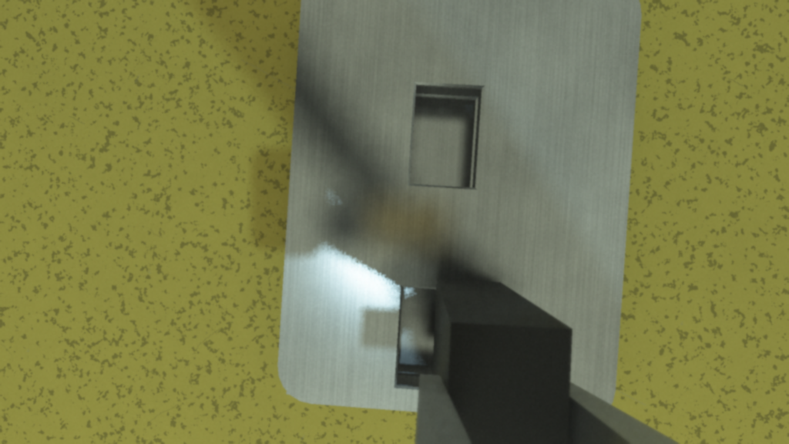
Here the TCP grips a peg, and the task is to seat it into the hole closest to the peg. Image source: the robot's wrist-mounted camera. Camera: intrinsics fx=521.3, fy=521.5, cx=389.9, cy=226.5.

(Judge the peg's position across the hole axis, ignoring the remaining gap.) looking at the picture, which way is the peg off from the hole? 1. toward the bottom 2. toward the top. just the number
2
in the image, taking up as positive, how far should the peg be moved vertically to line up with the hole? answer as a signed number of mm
-4 mm
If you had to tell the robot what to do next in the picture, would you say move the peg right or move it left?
I'd say move it left.
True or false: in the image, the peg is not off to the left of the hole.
True
